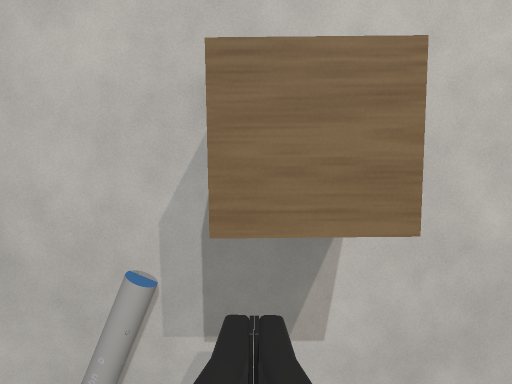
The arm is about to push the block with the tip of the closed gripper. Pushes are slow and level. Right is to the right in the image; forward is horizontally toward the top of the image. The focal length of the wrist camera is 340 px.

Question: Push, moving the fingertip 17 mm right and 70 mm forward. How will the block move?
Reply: It slides along with almost no turn.
